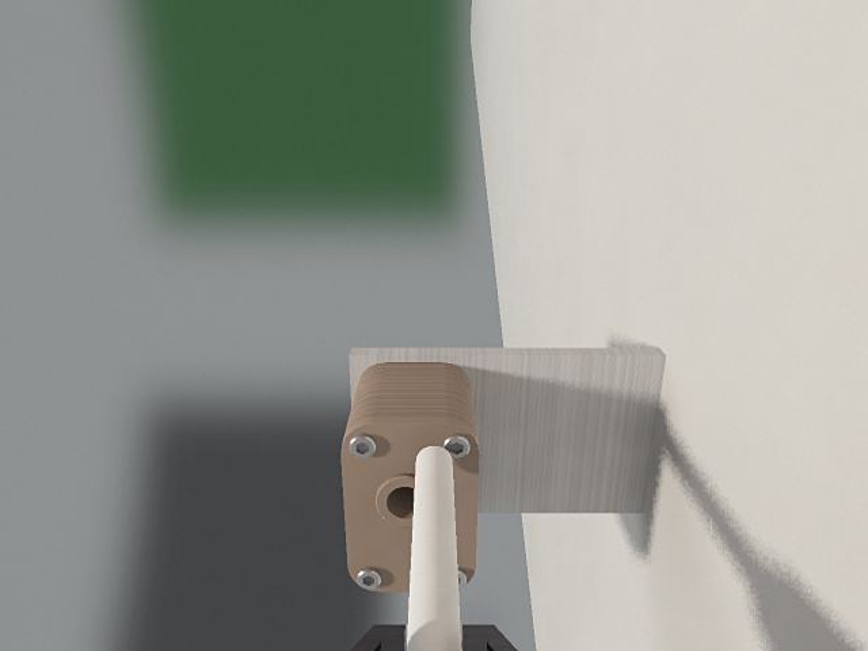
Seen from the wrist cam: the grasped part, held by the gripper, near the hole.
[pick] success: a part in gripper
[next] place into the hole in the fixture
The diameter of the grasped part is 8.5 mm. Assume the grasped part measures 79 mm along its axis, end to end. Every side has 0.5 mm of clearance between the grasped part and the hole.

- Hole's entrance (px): [405, 502]
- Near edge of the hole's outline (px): [405, 486]
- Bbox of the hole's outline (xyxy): [386, 486, 424, 518]
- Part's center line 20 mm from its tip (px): [434, 517]
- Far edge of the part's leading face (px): [433, 477]
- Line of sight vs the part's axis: 33.1°
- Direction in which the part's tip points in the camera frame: [0.00, -0.35, 0.94]
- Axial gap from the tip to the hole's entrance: 2.8 mm
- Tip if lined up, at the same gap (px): [405, 510]
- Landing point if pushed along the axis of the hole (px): [434, 454]
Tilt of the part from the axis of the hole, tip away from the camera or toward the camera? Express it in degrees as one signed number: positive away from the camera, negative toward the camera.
0.0
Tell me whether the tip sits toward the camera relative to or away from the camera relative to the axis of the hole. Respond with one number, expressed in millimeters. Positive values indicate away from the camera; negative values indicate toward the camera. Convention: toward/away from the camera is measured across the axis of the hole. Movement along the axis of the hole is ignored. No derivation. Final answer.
-13.9
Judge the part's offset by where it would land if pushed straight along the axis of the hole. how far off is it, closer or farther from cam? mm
closer, 13.9 mm
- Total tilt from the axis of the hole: 0.1°
